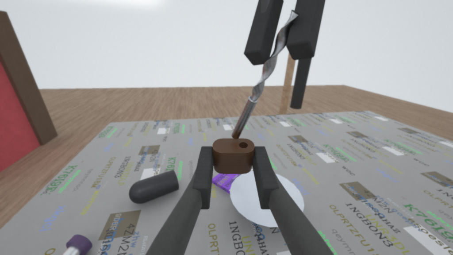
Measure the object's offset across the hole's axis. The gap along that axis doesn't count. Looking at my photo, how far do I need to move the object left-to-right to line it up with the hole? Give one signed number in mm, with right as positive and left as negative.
+6 mm

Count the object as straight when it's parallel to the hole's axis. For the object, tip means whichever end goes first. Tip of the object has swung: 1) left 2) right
1

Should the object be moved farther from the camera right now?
No

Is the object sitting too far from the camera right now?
Yes

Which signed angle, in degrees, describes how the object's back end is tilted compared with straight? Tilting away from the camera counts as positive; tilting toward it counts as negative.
-10°

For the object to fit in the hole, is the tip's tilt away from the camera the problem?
Yes

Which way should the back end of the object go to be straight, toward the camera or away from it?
Away from the camera, by 10°.
